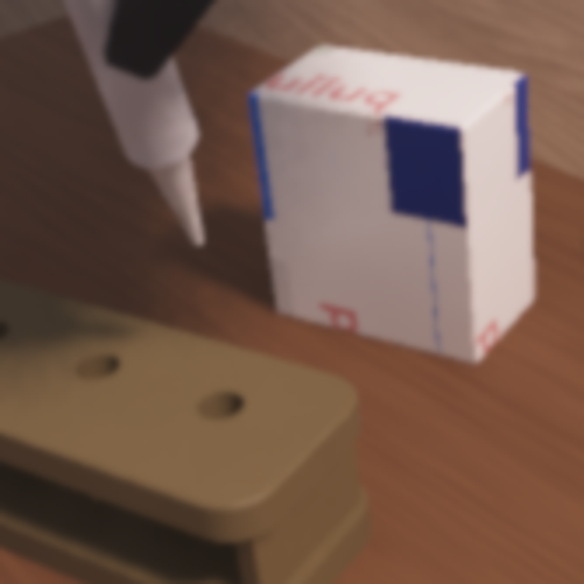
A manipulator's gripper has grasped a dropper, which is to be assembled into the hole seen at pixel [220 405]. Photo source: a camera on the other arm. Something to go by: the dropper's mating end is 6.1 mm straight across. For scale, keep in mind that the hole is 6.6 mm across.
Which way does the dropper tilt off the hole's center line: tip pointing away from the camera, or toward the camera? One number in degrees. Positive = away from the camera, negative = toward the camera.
20
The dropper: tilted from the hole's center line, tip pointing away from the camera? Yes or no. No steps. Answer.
Yes
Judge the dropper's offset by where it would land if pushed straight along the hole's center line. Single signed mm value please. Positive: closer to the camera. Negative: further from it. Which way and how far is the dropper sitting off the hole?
-8.3
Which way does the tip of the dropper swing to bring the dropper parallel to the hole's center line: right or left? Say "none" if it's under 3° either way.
Left
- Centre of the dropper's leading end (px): [198, 242]
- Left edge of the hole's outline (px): [197, 409]
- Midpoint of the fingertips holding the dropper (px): [126, 49]
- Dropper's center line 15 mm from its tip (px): [170, 166]
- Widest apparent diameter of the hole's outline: 47 px
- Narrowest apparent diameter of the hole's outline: 27 px
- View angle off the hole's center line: 55°
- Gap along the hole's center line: 21.4 mm
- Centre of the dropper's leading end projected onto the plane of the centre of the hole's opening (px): [220, 371]
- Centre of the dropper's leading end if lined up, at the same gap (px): [197, 272]
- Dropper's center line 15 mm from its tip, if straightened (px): [181, 141]
